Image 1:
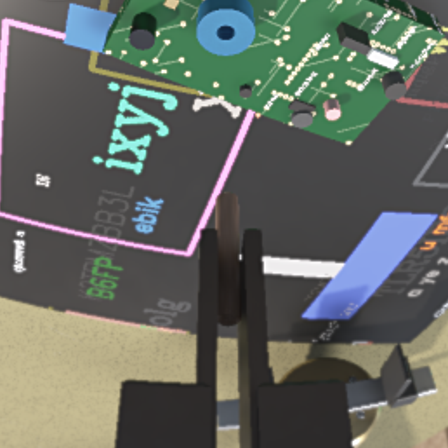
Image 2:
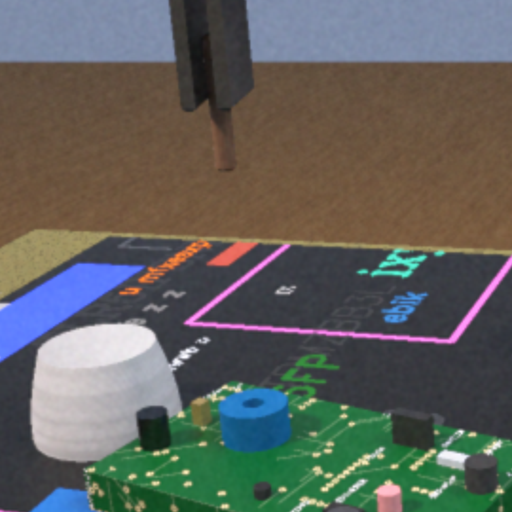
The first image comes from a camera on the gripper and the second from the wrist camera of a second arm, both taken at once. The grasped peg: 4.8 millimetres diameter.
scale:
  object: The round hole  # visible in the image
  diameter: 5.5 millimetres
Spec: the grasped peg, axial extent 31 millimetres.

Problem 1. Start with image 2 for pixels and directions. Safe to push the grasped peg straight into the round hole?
Yes. It's lined up and straight, so slide it straight in.
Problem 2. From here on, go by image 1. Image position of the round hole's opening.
x=225, y=33
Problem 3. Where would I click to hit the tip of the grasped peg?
x=226, y=196
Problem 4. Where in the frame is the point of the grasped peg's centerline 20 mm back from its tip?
x=227, y=274
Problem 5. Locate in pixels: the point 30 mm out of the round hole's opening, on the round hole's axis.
x=226, y=104
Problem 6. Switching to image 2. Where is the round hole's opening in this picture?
x=253, y=403
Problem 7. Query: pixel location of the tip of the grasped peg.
x=226, y=169
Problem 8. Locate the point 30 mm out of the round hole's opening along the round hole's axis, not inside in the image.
x=240, y=288
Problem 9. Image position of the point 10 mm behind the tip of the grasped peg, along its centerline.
x=222, y=127
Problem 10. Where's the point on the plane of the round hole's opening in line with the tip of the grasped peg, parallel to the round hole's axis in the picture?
x=252, y=403
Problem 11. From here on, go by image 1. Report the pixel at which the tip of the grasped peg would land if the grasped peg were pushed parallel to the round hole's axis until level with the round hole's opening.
x=225, y=33
